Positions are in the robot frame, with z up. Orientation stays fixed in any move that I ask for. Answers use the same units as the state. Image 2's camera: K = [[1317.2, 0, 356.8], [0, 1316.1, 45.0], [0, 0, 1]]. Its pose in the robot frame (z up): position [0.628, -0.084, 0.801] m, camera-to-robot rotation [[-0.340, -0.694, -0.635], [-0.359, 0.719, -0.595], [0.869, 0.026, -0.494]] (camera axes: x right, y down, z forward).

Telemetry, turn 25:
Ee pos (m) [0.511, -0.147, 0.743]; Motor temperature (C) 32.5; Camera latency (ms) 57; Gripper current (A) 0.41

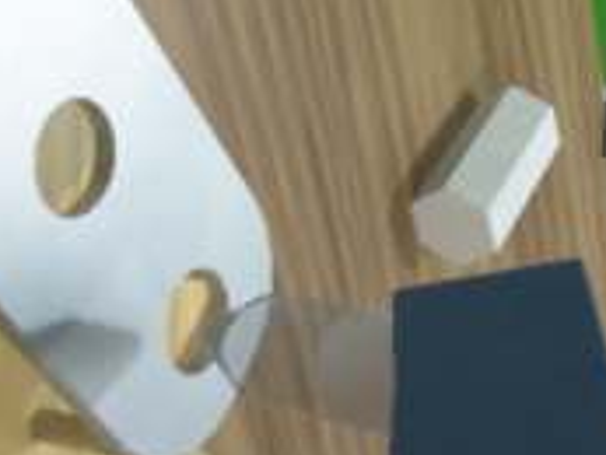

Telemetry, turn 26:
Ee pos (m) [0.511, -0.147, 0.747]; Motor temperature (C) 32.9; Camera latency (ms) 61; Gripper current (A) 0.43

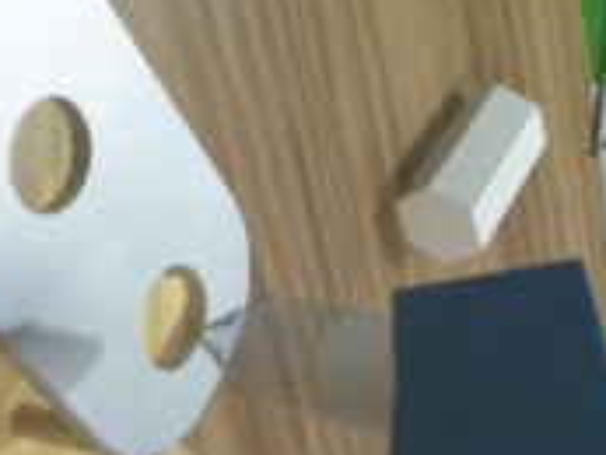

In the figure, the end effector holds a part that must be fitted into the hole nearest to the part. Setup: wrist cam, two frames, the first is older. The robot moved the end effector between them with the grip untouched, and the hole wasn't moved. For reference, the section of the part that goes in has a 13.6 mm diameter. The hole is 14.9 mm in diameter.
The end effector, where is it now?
[0.511, -0.147, 0.747]
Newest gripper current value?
0.43 A
